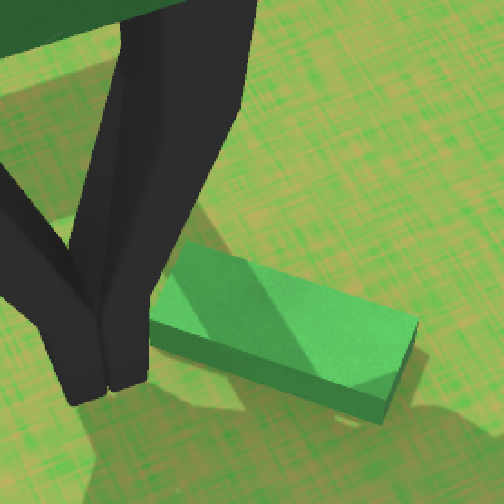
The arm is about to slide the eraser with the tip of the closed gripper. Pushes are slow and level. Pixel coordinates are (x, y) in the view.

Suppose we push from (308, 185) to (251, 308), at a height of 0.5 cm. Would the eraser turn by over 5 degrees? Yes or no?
Yes
